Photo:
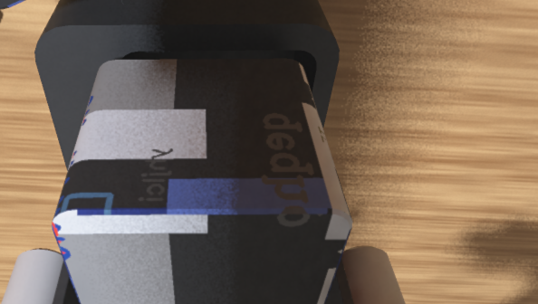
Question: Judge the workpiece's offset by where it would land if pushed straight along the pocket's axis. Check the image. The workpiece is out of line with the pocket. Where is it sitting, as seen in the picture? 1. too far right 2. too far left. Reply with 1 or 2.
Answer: 2
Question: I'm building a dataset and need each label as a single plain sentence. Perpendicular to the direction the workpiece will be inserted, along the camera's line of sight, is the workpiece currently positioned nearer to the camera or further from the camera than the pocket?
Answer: It is positioned nearer to the camera.
